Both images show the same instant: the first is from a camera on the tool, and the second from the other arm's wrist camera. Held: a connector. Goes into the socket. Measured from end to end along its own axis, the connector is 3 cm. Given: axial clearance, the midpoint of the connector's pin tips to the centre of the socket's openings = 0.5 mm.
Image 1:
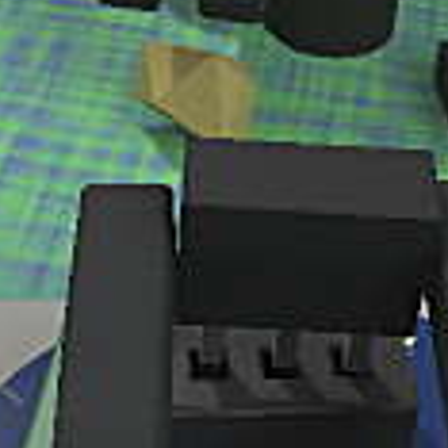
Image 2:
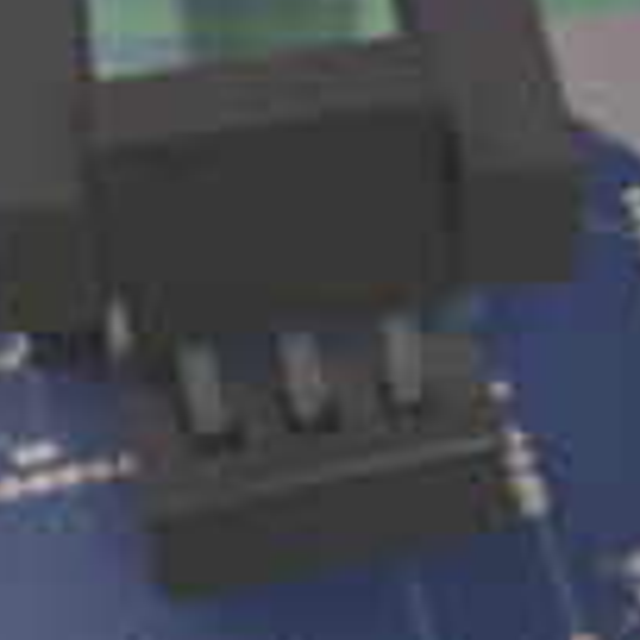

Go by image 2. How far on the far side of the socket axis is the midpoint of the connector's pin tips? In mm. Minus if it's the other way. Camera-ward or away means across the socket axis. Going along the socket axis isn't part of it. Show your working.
Image 2: leading end at (309, 409), socket at (311, 412)
Image 1: leading end at (281, 358), socket at (280, 362)
Let g be the gap along the axis, d the offset away from image 2's camera, and s the offset to the right in image 2
s ≈ -0.2 mm
In image 2 it looks 0.3 mm out along the axis: 0.68 g + 0.73 d = 0.3
In image 1 it looks 0.4 mm out along the axis: 0.68 g - 0.73 d - 0.07 s = 0.4
Solving: g = 0.5 mm, d = -0.1 mm
=> -0.1

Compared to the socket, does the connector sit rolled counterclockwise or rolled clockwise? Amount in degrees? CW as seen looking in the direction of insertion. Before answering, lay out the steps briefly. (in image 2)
Across its leading end, its midline runs from (195, 426) to (422, 391)
Matched to the socket, that would run from (196, 432) to (420, 385)
So it's rolled about 5° clockwise
=> clockwise, 5°

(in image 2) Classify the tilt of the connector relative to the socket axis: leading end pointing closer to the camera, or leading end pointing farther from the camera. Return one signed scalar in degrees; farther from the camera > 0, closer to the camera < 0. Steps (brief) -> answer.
Leading end at (309, 409)
30 mm back along its center line: (256, 89)
If it were straight, that would be at (271, 122)
The difference has a component of 37.8 px farther from the camera
At about 9.1 px/mm, that's 37.8 / 9.1 = 4.2 mm
Its tail end leans asin(4.2 / 30) = 8° that way, so its leading end points closer to the camera
=> -8

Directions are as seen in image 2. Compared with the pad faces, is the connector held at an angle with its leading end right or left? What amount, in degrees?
right, 5°

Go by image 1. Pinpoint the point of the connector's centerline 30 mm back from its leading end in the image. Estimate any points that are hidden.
(311, 177)

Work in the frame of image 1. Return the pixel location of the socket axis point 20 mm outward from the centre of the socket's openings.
(293, 226)

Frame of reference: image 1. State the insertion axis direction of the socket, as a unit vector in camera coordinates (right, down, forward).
[-0.04, 0.87, 0.49]

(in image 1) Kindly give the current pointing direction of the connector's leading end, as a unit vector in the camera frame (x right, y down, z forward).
[-0.06, 0.79, 0.61]

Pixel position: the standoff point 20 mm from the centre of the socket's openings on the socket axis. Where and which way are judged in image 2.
(288, 231)

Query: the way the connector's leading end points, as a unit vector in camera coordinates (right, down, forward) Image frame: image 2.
[0.08, 0.75, 0.66]

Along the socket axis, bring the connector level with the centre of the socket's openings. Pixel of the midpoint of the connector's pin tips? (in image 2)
(309, 413)

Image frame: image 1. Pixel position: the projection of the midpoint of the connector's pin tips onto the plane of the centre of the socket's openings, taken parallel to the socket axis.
(281, 362)

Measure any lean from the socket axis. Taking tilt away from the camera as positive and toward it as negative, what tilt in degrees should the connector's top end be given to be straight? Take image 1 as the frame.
+8°

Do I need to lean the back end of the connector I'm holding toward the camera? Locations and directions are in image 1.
No.

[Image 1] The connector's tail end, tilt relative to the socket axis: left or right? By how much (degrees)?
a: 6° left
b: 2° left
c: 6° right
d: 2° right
d

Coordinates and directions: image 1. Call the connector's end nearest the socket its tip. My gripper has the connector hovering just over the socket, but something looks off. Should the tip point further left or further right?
Further right.
